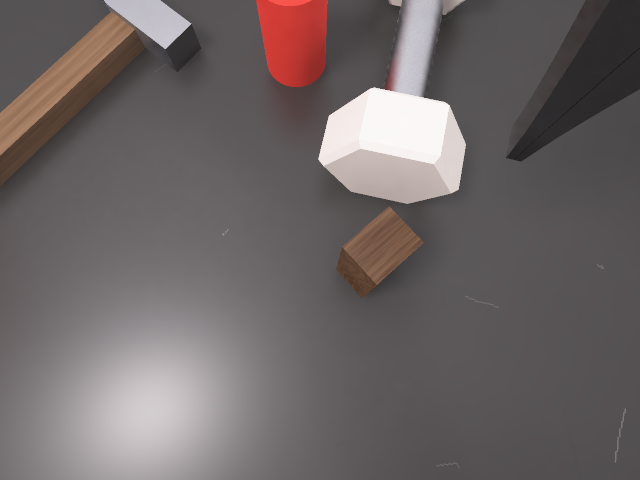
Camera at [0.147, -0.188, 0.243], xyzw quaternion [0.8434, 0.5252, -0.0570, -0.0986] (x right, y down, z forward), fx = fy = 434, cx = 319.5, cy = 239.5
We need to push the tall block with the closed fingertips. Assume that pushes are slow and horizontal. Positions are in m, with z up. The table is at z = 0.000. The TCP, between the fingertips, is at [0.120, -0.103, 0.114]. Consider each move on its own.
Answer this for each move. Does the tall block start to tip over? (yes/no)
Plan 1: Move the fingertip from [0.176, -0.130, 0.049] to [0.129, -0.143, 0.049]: yes
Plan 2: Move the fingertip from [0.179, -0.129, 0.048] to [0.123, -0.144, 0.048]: yes
